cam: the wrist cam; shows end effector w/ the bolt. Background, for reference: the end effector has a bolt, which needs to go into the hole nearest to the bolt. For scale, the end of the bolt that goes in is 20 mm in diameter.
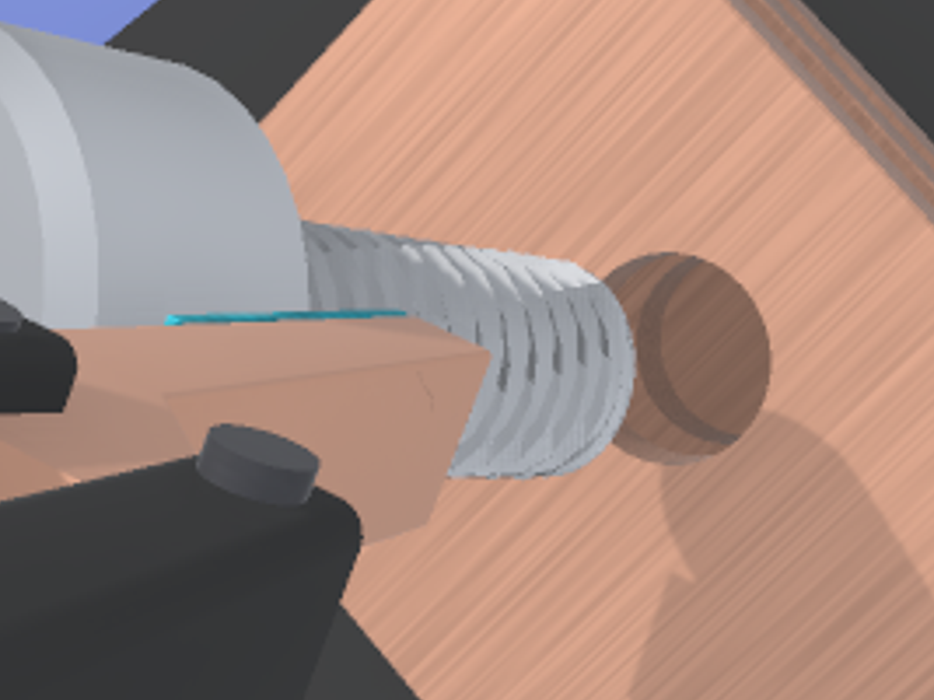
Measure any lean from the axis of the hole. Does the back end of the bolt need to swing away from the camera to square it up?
No
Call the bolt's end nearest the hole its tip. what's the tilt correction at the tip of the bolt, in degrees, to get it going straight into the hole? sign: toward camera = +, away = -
-15°
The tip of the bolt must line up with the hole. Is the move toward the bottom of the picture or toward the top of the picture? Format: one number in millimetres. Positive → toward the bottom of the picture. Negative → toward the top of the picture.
1.2
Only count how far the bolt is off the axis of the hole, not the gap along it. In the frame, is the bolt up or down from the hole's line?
It's up from the line in the frame.
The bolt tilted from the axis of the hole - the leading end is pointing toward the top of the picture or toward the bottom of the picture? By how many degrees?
down, 10°
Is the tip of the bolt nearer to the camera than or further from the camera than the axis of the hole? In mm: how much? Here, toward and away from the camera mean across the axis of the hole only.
further, 3.6 mm
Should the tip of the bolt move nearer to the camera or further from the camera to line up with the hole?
nearer
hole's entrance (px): (669, 359)
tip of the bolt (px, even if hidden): (553, 369)
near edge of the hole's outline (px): (768, 339)
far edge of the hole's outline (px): (572, 378)
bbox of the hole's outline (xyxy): [571, 252, 770, 465]
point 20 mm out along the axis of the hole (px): (590, 375)
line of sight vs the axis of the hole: 21°
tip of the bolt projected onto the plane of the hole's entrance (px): (634, 354)
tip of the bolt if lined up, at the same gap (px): (592, 375)
